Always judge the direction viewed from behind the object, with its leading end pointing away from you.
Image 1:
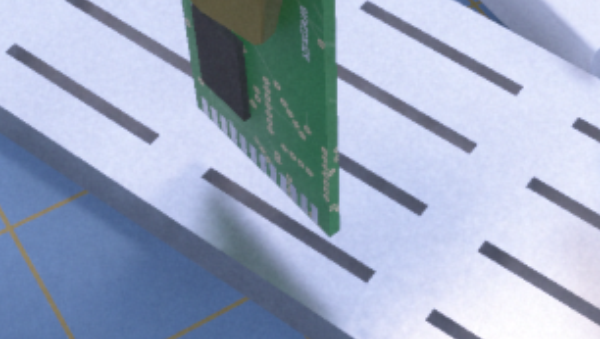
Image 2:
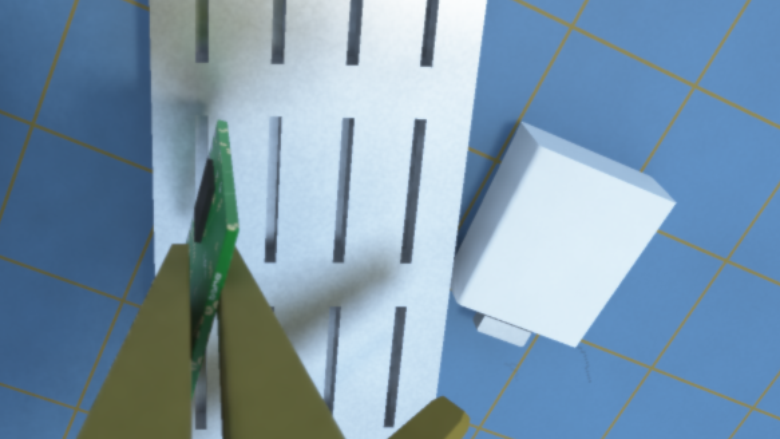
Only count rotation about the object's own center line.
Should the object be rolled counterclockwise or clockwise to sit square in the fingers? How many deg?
counterclockwise, 14°

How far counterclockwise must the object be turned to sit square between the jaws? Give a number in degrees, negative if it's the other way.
+14
